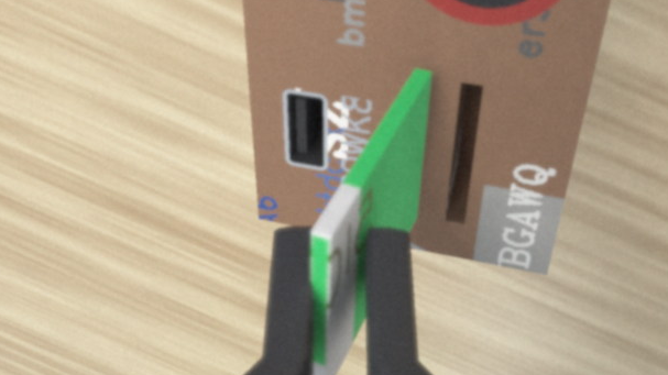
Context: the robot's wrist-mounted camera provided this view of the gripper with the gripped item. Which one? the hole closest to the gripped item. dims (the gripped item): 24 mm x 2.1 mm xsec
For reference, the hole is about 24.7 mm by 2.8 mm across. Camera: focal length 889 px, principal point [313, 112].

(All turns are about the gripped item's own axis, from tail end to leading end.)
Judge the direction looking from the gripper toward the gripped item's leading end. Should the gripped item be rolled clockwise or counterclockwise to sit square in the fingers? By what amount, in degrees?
1° counterclockwise
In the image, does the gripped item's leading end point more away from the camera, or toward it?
away
